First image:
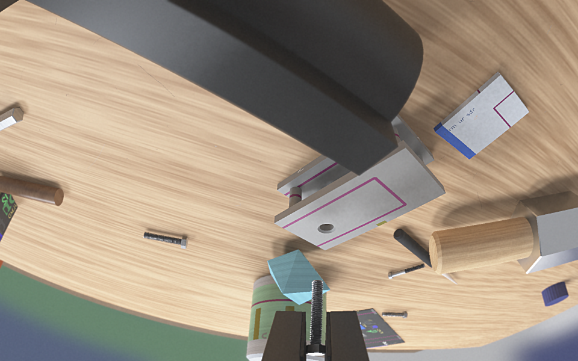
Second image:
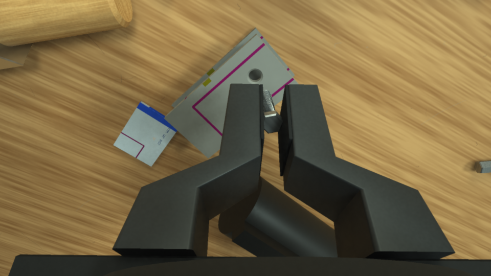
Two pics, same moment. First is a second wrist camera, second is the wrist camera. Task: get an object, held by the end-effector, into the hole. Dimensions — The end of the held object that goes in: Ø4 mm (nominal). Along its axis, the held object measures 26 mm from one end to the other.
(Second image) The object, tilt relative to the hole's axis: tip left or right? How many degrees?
1.2° left
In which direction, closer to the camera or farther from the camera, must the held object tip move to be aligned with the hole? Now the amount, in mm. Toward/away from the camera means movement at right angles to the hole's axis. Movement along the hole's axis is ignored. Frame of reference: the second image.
0.8 mm closer
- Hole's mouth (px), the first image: [326, 228]
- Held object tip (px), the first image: [317, 281]
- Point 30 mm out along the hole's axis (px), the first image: [328, 302]
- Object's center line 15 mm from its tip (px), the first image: [316, 322]
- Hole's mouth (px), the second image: [254, 76]
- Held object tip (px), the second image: [265, 94]
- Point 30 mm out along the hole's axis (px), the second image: [256, 101]
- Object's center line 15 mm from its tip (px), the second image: [269, 110]
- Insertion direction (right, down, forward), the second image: [0.00, -0.47, 0.88]
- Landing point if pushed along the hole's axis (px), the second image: [263, 77]
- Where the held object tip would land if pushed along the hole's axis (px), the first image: [317, 228]
